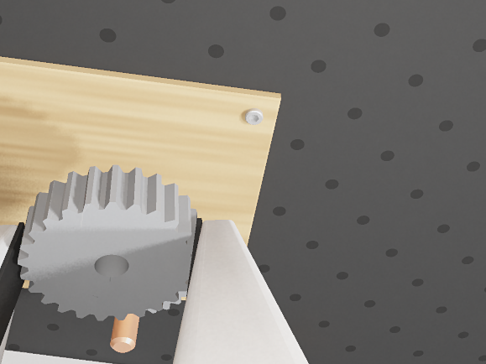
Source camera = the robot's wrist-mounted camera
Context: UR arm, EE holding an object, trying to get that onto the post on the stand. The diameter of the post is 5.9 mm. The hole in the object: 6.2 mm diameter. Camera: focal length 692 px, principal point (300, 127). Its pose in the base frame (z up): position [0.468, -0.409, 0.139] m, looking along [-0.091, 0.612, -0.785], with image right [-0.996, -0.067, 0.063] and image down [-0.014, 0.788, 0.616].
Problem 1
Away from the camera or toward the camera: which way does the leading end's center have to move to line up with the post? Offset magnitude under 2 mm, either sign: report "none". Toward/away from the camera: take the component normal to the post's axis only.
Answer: Away
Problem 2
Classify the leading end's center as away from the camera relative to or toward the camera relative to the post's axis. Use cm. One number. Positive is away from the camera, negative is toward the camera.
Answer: -4.3
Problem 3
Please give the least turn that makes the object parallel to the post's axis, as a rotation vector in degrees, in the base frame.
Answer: [0, 5, 0]
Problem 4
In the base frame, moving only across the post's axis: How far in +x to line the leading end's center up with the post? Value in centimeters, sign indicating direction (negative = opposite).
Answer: 0.3
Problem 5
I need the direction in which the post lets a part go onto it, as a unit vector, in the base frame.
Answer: [0.00, 0.00, -1.00]
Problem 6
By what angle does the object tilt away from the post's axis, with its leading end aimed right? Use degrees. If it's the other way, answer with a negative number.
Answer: -5
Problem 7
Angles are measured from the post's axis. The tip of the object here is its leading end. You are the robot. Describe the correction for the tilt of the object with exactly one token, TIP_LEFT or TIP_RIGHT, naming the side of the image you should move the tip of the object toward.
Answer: TIP_RIGHT
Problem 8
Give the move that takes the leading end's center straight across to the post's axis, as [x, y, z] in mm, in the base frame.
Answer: [2.9, 43.7, 0.0]
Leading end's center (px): (114, 227)
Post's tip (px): (122, 347)
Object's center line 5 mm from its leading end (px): (113, 246)
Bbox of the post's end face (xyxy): [113, 342, 131, 352]
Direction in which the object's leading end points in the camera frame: [-0.15, -0.61, 0.78]
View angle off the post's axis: 56°
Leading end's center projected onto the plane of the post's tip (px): (116, 217)
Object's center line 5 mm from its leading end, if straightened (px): (110, 247)
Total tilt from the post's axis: 5°
